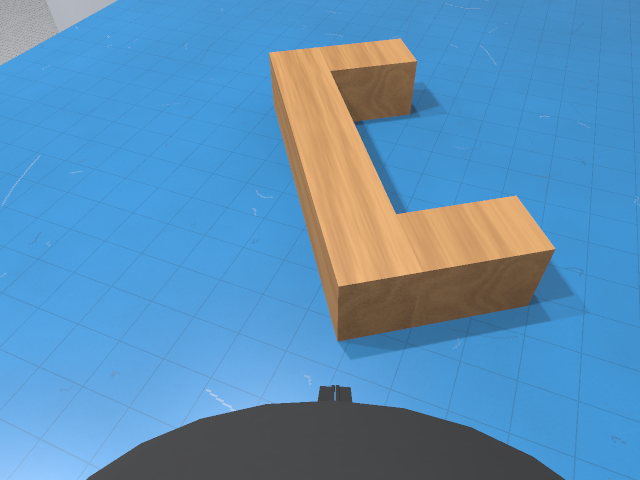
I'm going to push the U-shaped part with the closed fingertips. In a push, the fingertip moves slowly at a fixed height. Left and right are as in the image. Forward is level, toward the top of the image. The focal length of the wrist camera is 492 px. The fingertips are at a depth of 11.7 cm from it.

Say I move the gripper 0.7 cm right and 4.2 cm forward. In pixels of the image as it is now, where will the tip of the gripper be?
(357, 261)

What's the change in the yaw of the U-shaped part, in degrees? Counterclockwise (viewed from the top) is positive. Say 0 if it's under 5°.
0
